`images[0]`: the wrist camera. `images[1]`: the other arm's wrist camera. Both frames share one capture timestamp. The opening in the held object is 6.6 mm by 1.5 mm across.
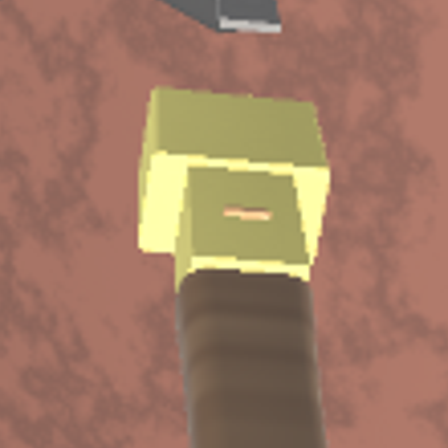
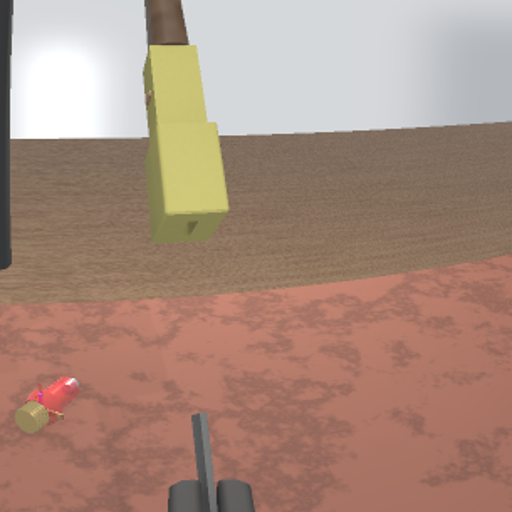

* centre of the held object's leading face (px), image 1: [226, 139]
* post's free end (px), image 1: [250, 26]
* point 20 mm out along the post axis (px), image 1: [262, 105]
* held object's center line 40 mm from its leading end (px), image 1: [252, 392]
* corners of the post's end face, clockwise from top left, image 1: [221, 18], [281, 24], [279, 33], [219, 27]
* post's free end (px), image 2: [198, 413]
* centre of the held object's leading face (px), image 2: [189, 228]
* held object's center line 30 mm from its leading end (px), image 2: [167, 51]
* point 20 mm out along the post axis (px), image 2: [183, 277]
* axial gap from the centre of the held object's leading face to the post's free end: 26.4 mm
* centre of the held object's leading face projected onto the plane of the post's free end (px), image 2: [210, 411]
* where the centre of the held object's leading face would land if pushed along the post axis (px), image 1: [215, 30]
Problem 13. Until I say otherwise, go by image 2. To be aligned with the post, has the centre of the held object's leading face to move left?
yes
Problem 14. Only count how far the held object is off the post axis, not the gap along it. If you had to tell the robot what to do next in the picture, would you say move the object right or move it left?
I'd say move it left.
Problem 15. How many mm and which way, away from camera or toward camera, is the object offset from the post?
3.2 mm toward the camera.
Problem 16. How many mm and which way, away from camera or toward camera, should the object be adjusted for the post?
3.2 mm away from the camera.
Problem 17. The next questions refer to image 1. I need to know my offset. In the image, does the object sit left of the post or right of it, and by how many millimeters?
Left of it, 3.5 mm
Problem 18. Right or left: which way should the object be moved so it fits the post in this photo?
right
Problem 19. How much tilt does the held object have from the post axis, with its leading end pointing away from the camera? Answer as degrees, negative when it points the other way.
0.0
